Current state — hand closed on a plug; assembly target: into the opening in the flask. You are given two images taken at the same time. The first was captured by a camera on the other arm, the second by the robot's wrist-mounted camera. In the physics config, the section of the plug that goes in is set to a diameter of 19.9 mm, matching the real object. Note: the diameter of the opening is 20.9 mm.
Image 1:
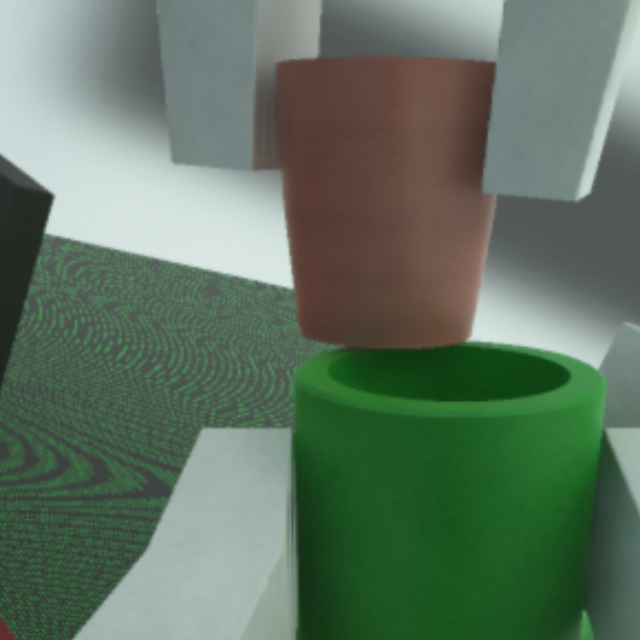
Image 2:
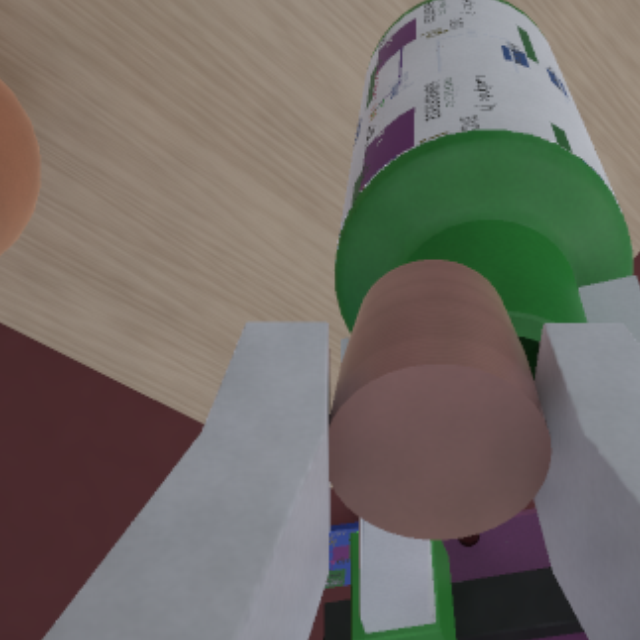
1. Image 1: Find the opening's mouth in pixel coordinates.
(447, 370)

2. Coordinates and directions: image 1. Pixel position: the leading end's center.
(385, 331)

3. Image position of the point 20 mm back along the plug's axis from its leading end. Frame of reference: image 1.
(391, 113)

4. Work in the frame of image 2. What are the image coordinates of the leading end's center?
(431, 326)

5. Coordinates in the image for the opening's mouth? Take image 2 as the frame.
(496, 406)

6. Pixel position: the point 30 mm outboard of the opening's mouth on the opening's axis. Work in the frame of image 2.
(518, 593)

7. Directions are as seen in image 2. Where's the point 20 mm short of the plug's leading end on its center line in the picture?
(435, 433)

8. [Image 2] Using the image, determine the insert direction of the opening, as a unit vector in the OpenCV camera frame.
[0.03, -0.60, 0.80]

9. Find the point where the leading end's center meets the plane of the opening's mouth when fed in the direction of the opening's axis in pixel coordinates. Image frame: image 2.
(431, 323)

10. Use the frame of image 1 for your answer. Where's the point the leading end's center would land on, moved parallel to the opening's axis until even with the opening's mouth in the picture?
(384, 338)

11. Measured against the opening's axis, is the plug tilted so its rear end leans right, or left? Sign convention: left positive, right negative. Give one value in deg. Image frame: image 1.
-1

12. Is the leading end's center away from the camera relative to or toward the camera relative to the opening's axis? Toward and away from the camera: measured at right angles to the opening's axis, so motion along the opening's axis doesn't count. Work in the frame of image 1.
away

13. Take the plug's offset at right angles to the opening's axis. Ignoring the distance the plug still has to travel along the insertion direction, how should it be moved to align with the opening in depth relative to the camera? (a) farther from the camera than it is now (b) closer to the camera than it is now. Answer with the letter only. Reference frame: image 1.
b
